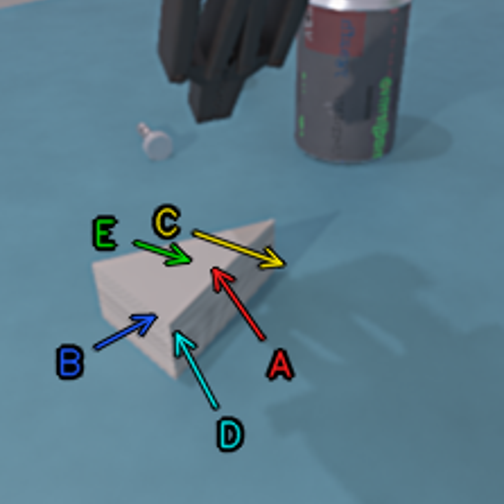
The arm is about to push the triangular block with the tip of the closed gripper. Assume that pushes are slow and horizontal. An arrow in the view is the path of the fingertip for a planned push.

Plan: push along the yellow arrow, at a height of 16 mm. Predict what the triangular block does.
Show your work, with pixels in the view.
The push goes from [195, 233] to [281, 263].
In the view, it goes mostly right.
The center of mass is at [185, 292].
The push's line passes above the center of mass.
Pushing right, above the center of mass, turns it clockwise.
Answer: It slides, and turns clockwise by about 40° (seen from above).
